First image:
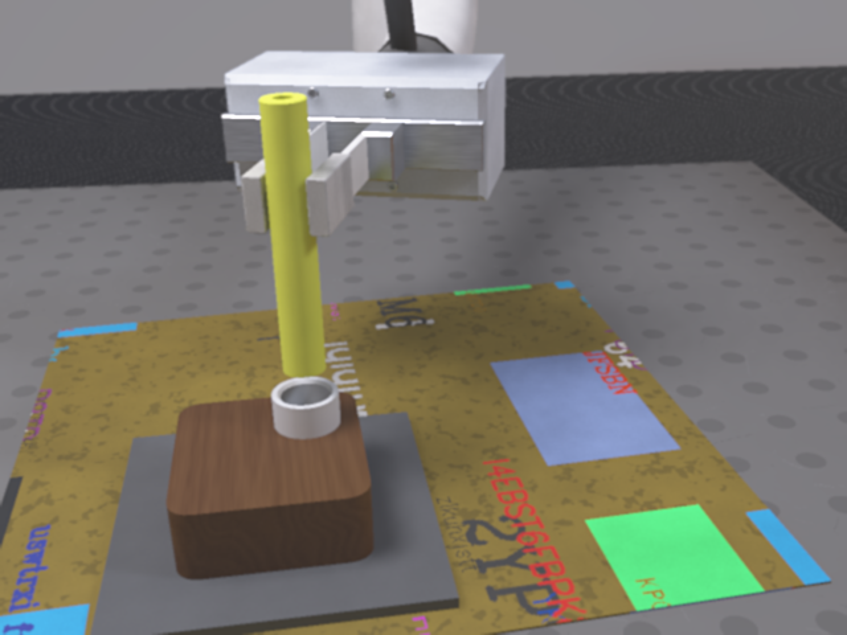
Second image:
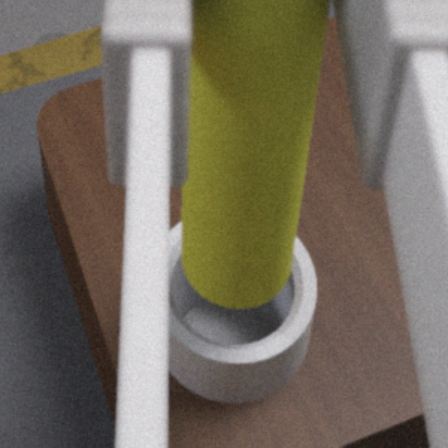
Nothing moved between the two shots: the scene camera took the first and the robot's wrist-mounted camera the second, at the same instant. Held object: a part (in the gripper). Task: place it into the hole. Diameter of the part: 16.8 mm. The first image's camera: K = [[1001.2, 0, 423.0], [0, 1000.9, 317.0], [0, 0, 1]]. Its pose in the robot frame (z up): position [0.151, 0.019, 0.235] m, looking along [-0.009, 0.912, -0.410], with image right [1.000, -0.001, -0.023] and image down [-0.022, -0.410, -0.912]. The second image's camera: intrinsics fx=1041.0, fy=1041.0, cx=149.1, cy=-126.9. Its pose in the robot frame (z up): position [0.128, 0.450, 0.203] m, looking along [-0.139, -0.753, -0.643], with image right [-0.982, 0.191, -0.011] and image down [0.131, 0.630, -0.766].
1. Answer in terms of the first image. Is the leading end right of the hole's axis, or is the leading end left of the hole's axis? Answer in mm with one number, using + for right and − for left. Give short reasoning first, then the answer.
Leading end at (304, 368), hole at (305, 392)
Gap along the axis ≈ 9.9 mm
Pushed straight in, it lands at (306, 390)
Its miss has a component of 1.4 px right
Scale that way ≈ 2.54 px/mm
Offset = 1.4 / 2.54 = 0.6 mm
Final answer: 0.6
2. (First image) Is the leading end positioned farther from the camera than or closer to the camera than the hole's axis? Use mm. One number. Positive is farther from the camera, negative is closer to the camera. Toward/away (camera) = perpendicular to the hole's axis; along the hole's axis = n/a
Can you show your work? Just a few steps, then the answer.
The first image: leading end at (304, 368), hole at (305, 392)
The second image: leading end at (236, 255), hole at (233, 280)
Let g be the gap along the axis, d the offset away from the first image's camera, and s the offset to the right in the first image
s ≈ 0.6 mm
In the first image it looks 9.4 mm out along the axis: 0.88 g + 0.47 d = 9.4
In the second image it looks 3.5 mm out along the axis: 0.48 g - 0.78 d - 0.4 s = 3.5
Solving: g = 10.0 mm, d = 1.3 mm
Final answer: 1.3
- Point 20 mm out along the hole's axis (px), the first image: (301, 346)
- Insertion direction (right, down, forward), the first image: [0.02, 0.91, 0.41]
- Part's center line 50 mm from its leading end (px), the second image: (254, 37)
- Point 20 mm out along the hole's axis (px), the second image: (239, 210)
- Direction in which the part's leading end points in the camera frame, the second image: [0.01, 0.77, 0.64]
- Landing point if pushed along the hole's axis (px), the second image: (233, 289)
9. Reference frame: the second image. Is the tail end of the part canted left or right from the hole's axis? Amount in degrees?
0°
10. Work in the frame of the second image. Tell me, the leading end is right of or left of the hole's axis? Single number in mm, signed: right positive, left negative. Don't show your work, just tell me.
0.1
